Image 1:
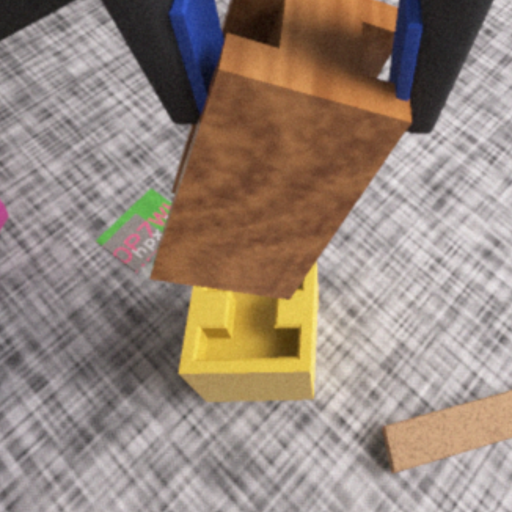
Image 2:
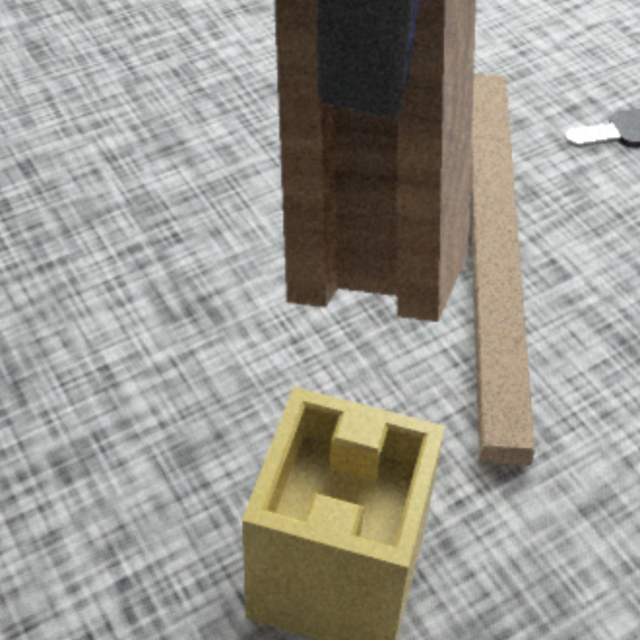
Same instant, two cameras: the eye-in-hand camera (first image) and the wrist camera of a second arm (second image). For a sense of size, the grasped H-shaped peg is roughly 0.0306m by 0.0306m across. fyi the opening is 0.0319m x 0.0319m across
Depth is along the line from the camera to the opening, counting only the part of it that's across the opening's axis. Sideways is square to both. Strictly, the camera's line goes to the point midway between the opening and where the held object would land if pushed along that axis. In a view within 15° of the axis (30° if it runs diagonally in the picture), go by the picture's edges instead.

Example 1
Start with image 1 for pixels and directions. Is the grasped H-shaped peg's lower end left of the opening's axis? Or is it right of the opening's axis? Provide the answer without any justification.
right
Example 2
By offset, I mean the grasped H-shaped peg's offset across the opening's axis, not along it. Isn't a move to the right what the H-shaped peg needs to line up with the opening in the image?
No
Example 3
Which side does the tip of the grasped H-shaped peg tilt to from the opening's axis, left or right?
left
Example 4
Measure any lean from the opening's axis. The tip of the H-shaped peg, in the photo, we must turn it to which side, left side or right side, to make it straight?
right
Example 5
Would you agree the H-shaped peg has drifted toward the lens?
Yes
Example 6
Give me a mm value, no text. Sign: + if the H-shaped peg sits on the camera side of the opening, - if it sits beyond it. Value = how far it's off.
3.8
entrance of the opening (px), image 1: (252, 307)
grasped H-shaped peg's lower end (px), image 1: (231, 230)
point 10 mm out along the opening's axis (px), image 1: (248, 298)
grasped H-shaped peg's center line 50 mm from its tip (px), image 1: (297, 89)
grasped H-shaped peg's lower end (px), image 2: (380, 277)
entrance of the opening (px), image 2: (347, 471)
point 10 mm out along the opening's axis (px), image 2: (349, 449)
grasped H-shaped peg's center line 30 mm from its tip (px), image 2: (380, 140)
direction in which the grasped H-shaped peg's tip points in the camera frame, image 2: [0.02, 0.91, 0.41]
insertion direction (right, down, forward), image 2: [-0.04, 0.70, 0.71]
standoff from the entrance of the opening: 70.9 mm
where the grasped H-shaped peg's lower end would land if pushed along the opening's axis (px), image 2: (361, 464)
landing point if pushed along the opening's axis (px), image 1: (259, 316)
